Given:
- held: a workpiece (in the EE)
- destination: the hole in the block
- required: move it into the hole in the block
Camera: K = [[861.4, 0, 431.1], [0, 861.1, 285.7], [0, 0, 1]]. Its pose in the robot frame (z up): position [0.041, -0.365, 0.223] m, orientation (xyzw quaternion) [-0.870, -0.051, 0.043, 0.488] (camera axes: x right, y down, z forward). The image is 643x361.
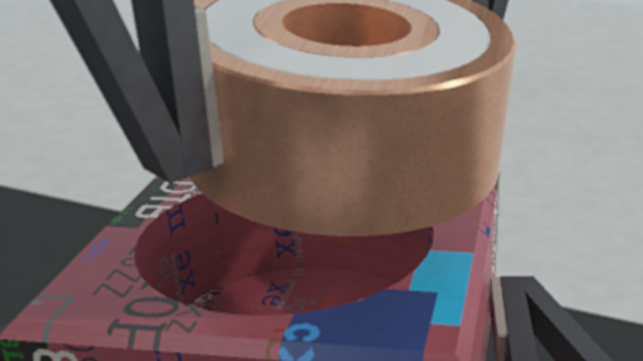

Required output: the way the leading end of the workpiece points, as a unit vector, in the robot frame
[-0.11, 0.05, -0.99]
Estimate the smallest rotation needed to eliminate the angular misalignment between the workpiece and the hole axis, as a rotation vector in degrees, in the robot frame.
[-3, -5, 0]
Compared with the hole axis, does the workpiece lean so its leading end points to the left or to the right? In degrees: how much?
Left, 4 degrees
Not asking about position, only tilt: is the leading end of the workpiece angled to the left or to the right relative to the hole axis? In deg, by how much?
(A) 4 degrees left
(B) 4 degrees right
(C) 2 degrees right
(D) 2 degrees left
A
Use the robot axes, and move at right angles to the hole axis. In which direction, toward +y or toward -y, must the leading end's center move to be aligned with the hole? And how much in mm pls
0 mm
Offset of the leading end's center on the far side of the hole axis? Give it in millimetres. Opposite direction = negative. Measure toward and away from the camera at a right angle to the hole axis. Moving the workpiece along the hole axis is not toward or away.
-2
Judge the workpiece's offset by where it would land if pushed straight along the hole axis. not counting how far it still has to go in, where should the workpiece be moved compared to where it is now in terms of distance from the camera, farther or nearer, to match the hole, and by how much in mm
farther, 2 mm
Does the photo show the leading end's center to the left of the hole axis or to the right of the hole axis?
Right
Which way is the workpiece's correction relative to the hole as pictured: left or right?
Left
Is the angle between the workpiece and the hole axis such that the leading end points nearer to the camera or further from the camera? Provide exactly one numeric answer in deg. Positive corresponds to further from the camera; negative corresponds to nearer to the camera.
5
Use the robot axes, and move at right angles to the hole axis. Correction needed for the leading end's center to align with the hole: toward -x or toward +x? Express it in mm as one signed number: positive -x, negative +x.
7
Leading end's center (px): [344, 153]
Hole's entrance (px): [287, 234]
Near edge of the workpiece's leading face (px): [355, 236]
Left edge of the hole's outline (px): [135, 245]
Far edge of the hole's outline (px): [286, 175]
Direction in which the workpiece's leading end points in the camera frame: [-0.08, 0.81, 0.58]
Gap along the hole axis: 11 mm
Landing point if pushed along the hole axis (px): [349, 237]
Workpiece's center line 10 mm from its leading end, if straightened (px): [339, 63]
